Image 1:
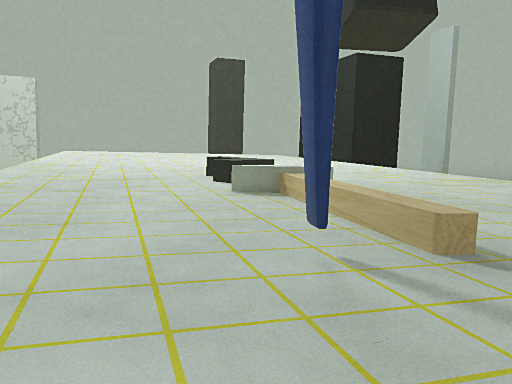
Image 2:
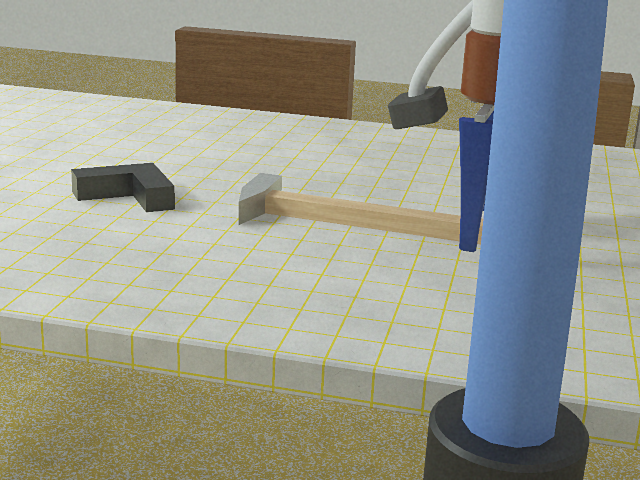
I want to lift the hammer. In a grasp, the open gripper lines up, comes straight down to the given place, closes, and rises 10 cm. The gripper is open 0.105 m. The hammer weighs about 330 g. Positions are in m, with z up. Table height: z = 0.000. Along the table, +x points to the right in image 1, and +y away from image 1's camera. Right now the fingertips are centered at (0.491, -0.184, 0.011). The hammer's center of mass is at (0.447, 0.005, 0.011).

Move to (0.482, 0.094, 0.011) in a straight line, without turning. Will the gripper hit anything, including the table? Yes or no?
Yes
